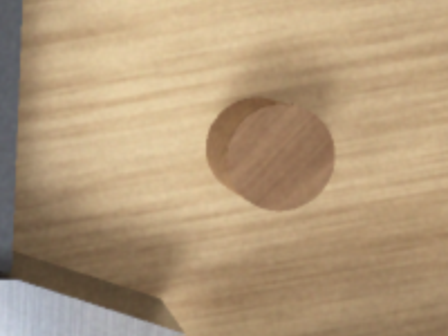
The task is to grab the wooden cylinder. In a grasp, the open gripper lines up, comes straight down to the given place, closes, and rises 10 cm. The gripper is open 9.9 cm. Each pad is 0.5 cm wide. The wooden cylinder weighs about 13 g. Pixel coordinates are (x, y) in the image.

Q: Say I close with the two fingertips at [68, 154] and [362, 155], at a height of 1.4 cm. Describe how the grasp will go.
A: It's held firmly, and lifts cleanly.
